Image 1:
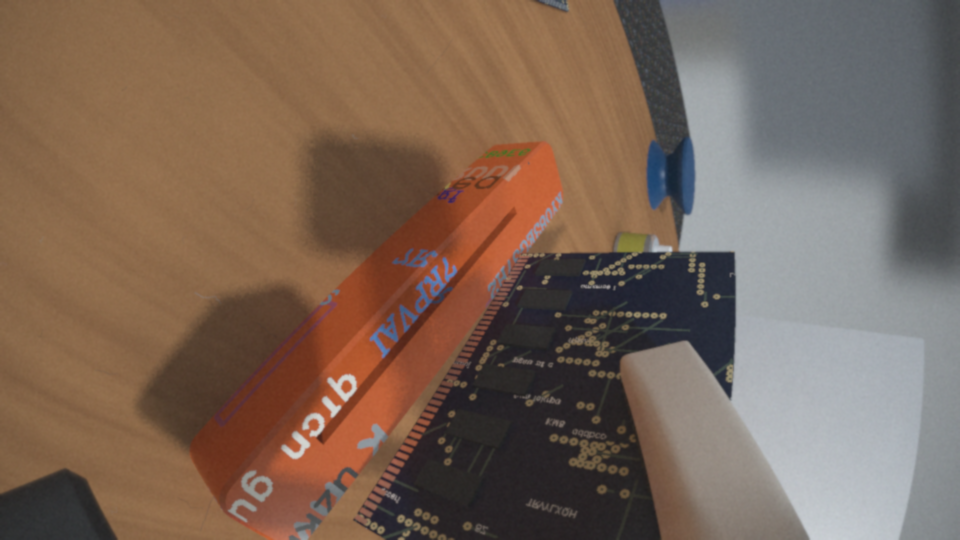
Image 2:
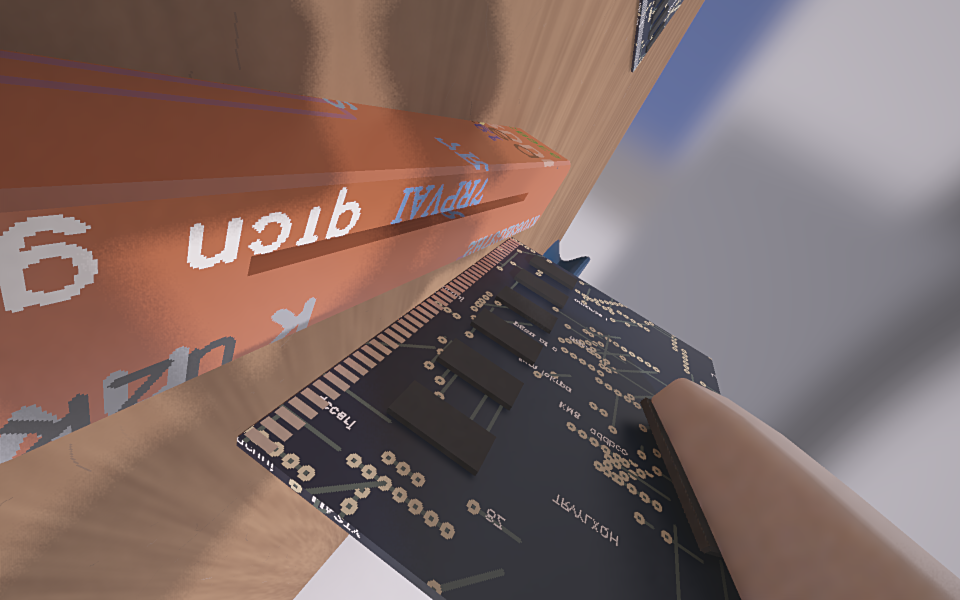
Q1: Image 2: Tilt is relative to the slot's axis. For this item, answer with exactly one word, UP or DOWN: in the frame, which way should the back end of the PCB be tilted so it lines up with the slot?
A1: DOWN
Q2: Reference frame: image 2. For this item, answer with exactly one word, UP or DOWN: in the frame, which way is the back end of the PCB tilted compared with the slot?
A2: UP
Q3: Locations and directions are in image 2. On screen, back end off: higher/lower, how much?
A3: Higher, 5°
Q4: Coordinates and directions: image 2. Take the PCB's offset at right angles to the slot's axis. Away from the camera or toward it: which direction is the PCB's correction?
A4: Away from the camera.
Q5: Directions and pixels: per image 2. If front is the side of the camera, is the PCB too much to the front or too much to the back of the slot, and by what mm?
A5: Too much to the front, 5 mm.
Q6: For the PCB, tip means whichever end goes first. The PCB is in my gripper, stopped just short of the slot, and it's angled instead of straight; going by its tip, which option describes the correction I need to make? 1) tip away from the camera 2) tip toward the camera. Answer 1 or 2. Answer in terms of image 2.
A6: 1
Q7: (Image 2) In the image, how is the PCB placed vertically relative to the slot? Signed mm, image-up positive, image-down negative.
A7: -14 mm
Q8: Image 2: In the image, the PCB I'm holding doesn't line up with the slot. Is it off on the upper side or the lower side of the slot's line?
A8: lower
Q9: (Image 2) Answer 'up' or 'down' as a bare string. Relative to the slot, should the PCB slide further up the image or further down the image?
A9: up
